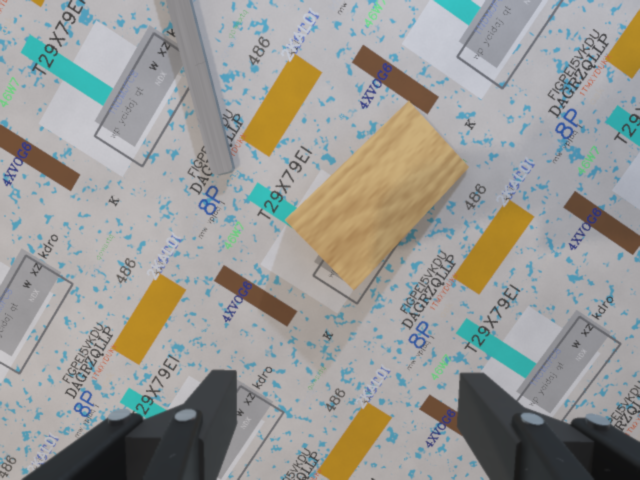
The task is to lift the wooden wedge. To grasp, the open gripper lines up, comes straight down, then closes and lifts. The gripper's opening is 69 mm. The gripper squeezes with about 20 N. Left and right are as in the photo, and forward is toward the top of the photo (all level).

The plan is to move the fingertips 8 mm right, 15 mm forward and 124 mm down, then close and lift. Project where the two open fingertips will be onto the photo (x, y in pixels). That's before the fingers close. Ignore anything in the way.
[290, 273] and [398, 275]

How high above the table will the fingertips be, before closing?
11 mm

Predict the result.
It slips out as the fingers close.
